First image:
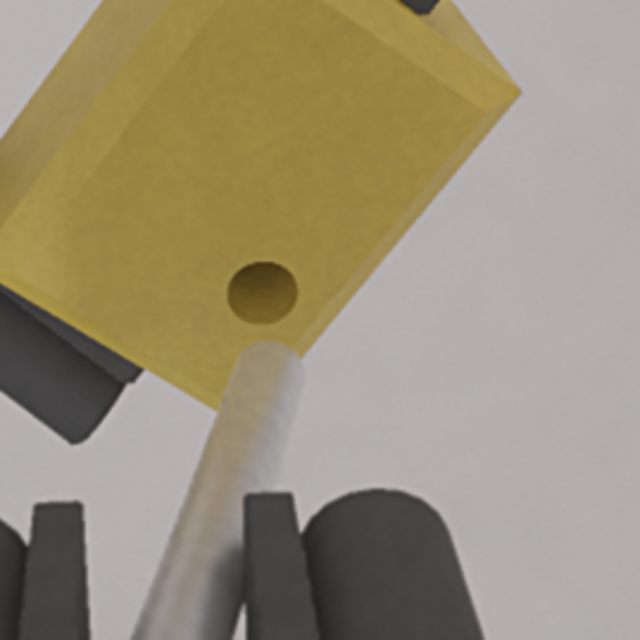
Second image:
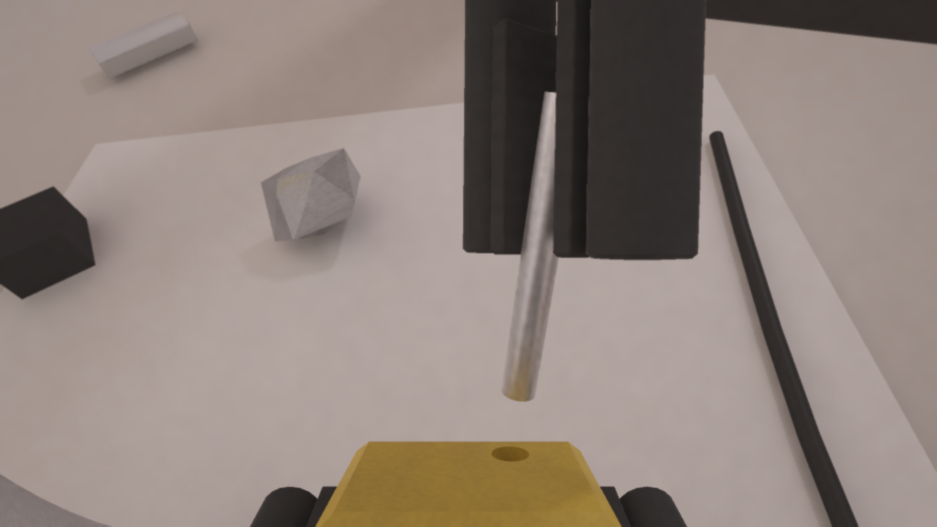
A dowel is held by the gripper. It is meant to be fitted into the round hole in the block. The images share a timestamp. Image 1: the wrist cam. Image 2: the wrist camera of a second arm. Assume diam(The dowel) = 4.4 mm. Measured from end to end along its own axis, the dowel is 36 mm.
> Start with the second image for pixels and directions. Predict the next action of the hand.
Tilt the dowel's tail end 8° to the left and 15° away from the viewer, pivoting on its tip. Shift the dowel 1.0 mm to the left. Then guide it straight in.
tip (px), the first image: (270, 374)
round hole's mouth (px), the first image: (262, 293)
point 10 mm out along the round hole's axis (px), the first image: (280, 380)
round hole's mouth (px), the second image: (510, 453)
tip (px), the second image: (518, 391)
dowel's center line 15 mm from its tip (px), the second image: (535, 280)
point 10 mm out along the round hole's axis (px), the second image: (510, 375)
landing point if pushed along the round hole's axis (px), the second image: (518, 452)
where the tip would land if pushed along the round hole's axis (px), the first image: (257, 306)
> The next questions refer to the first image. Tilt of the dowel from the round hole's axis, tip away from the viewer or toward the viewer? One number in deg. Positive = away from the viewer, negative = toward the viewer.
7
